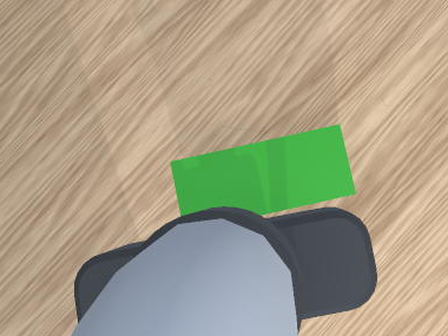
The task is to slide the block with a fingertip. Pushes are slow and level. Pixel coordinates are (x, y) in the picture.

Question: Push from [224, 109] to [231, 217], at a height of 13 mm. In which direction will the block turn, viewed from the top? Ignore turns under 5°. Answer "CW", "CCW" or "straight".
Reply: CCW
